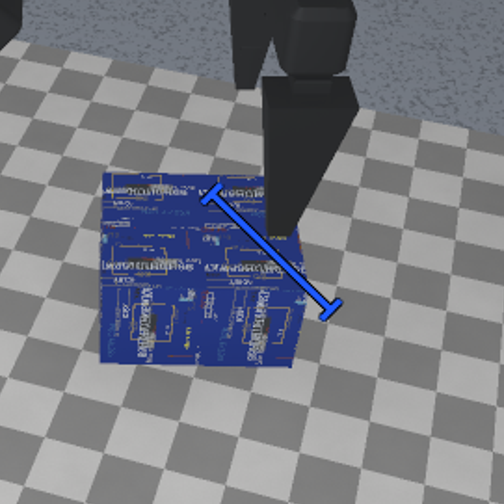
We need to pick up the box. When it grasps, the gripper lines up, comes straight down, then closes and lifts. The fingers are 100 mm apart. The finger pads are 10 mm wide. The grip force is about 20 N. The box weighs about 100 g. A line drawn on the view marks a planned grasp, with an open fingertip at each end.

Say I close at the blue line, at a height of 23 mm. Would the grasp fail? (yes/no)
yes
